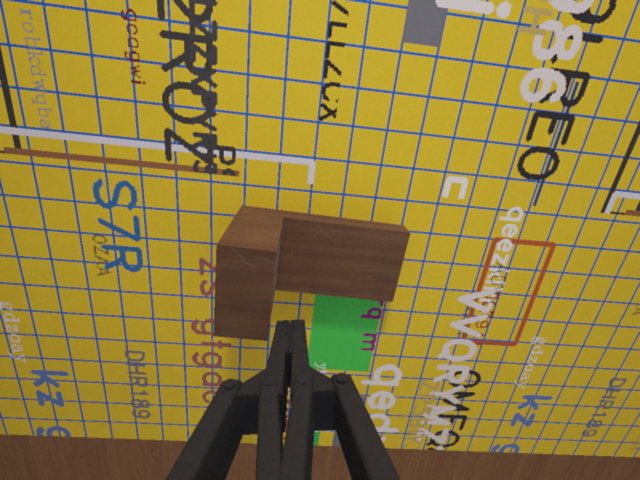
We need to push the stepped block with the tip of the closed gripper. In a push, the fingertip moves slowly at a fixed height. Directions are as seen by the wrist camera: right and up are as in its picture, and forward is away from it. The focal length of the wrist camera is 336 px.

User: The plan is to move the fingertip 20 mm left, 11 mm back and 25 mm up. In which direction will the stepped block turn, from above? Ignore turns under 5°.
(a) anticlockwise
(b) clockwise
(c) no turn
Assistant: b
